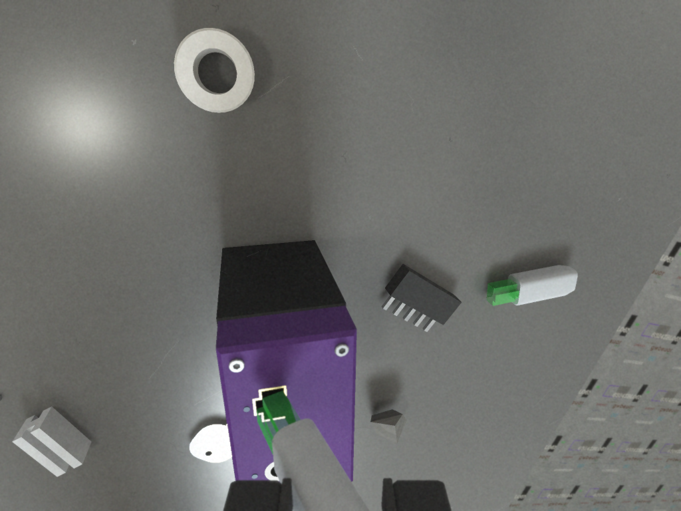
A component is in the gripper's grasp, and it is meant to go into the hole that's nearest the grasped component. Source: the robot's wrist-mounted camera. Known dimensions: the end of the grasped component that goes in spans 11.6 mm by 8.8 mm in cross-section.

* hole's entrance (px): [273, 404]
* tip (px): [273, 408]
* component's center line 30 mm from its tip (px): [318, 491]
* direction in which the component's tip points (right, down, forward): [-0.49, -0.36, 0.79]
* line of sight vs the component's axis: 48°
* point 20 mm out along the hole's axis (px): [279, 456]
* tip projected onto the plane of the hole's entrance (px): [272, 394]
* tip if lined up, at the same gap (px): [275, 418]
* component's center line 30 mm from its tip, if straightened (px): [284, 502]
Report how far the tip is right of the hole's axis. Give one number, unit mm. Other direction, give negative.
-0.1
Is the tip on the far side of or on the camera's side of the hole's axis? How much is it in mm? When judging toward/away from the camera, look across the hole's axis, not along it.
camera's side, 4.1 mm
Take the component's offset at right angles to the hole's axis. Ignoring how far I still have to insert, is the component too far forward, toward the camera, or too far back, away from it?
It's too far forward.
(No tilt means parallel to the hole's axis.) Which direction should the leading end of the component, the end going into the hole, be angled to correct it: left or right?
right
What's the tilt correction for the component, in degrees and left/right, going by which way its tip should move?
16° right
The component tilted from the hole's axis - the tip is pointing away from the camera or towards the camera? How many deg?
towards, 1°
